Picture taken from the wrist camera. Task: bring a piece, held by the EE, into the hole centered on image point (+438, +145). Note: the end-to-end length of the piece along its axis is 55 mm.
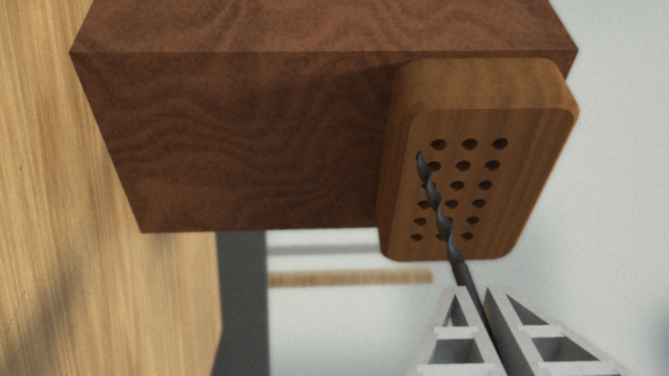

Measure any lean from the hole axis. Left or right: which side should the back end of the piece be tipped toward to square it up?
Left

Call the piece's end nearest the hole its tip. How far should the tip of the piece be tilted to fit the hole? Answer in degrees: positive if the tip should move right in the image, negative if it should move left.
+5°

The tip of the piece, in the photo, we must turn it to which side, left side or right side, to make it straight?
right

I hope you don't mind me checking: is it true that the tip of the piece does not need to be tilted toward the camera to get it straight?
Yes

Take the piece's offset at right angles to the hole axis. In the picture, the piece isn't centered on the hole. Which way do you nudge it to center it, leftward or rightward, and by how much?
Rightward, 5 mm

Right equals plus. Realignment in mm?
5 mm
